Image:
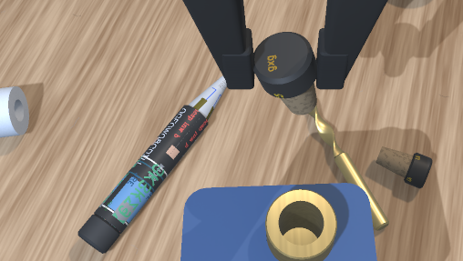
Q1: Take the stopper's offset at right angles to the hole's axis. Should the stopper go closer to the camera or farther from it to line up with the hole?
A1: Closer
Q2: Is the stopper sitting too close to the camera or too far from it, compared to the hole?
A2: Too far
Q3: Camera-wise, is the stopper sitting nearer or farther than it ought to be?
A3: farther
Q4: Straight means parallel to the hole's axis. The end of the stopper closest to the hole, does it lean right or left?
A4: It leans right.
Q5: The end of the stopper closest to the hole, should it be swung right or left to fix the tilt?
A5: It should be swung left.
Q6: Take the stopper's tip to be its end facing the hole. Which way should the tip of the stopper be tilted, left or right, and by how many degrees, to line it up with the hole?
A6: Left, 14 degrees
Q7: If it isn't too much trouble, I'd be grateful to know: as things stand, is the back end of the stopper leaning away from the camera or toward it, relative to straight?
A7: Toward
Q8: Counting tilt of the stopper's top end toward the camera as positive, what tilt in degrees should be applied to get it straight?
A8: -2°
